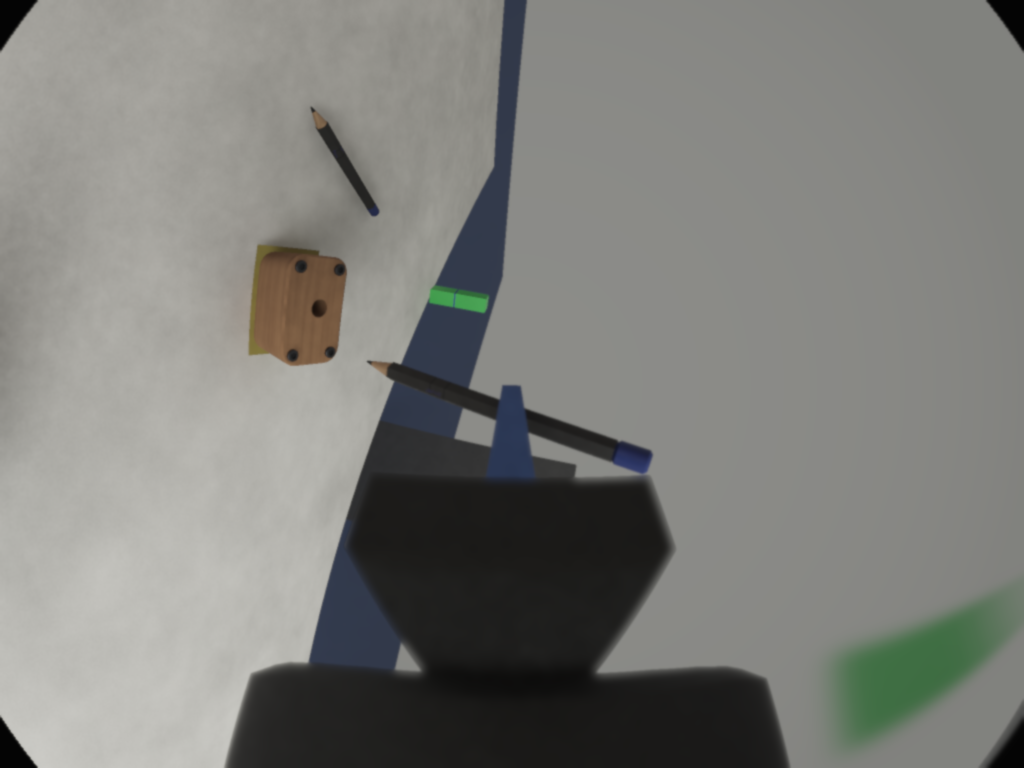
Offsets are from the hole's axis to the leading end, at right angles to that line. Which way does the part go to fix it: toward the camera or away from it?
Toward the camera, 11.3 mm.
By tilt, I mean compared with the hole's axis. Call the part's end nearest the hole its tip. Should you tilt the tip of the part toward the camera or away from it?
away
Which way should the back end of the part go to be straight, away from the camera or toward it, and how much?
Toward the camera, 5 degrees.
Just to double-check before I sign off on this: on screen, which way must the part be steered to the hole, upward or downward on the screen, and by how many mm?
Upward, 13.8 mm
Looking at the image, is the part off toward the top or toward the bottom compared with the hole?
It's off toward the bottom of the image.
